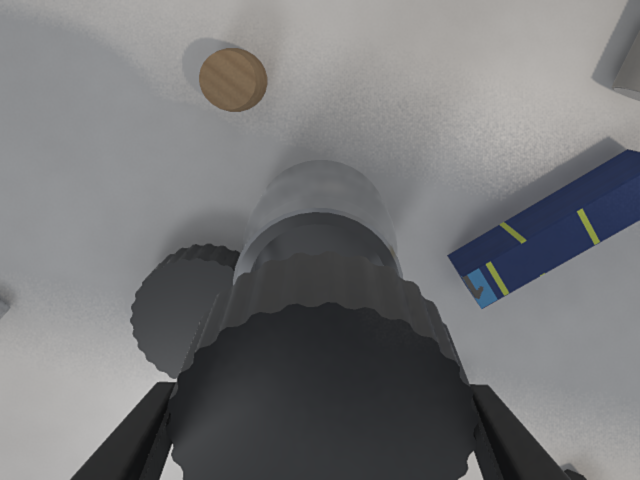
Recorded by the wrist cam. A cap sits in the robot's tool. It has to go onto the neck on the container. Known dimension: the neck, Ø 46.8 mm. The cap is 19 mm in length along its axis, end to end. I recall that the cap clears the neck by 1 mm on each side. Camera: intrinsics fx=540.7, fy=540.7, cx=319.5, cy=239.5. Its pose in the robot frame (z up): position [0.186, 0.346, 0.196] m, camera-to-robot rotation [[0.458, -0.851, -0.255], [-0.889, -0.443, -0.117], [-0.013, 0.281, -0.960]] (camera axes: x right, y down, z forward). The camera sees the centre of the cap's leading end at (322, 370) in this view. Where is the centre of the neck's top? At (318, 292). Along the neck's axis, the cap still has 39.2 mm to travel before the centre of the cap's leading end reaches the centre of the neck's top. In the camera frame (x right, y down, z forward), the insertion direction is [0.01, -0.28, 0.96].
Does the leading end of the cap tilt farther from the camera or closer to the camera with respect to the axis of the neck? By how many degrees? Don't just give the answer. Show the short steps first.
Leading end at (322, 370)
10 mm back along its center line: (322, 403)
If it were straight, that would be at (321, 398)
The difference has a component of 5.3 px farther from the camera
At about 4.74 px/mm, that's 5.3 / 4.74 = 1.1 mm
Its rear end leans asin(1.1 / 10) = 6° that way, so its leading end points closer to the camera
Answer: closer, 6°
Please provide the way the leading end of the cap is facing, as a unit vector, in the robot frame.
[0.10, 0.06, -0.99]
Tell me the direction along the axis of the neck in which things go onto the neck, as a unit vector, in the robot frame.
[0.00, 0.00, -1.00]
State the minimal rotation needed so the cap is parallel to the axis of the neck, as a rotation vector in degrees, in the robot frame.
[-3, 6, 0]
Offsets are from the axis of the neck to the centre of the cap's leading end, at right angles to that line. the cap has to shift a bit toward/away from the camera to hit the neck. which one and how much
toward, 1.1 mm
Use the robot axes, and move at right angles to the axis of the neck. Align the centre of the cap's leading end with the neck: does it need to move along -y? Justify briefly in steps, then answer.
Move right ≈ -1.5 mm, along [0.43, -0.90, 0.00]
Move farther from the camera ≈ -1.1 mm, along [-0.90, -0.43, 0.00]
y: -1.5 × -0.9 + -1.1 × -0.43 = 1.8 mm
Answer: no
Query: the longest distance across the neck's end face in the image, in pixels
165 px
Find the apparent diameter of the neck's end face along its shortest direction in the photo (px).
153 px
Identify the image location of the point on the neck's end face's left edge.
(235, 290)
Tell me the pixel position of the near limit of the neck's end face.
(320, 212)
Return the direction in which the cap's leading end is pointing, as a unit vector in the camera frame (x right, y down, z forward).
[0.01, -0.39, 0.92]
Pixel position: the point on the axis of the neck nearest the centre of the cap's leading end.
(315, 365)
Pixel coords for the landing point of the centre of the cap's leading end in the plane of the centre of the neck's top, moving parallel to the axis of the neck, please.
(323, 296)
